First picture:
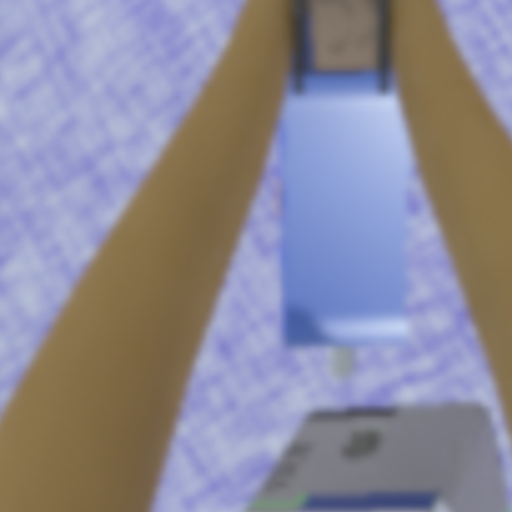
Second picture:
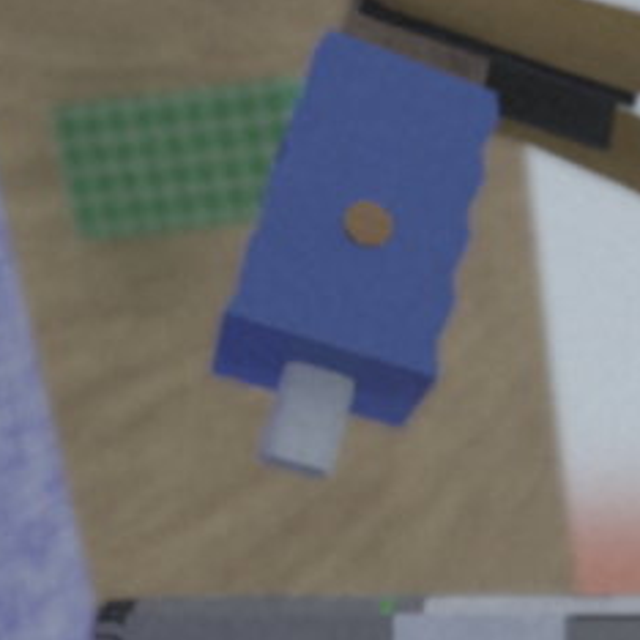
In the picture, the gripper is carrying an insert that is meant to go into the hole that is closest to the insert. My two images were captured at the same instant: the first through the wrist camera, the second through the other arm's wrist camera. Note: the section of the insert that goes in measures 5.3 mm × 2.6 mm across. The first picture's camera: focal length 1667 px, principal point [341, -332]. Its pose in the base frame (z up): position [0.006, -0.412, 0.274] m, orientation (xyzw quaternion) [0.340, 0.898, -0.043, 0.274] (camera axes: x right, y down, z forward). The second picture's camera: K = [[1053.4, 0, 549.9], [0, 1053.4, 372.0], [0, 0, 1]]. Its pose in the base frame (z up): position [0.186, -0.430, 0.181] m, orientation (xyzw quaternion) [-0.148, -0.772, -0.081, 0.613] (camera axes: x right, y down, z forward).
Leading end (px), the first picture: [341, 361]
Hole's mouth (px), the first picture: [364, 441]
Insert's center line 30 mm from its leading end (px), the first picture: [341, 78]
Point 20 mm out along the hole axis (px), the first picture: [322, 242]
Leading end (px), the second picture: [293, 467]
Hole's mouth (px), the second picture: [253, 597]
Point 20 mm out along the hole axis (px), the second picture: [268, 318]
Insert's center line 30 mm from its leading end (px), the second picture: [388, 137]
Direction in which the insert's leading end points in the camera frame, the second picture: [-0.16, 0.88, -0.44]
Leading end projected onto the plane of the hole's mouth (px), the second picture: [287, 597]
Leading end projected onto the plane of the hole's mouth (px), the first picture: [360, 453]
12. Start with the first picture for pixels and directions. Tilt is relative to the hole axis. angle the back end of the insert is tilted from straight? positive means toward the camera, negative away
+14°
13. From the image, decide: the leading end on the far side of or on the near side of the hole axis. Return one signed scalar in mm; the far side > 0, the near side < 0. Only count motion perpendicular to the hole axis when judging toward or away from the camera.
-2.2
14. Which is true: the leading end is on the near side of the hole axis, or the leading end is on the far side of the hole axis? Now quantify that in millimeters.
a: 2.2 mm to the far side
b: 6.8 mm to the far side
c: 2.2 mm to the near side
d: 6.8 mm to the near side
c
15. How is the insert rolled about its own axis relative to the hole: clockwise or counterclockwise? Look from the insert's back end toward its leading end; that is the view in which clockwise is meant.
Counterclockwise
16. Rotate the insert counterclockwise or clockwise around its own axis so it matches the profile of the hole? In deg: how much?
Clockwise, 20°
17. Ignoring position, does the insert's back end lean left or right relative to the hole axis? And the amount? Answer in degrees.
Right, 10°
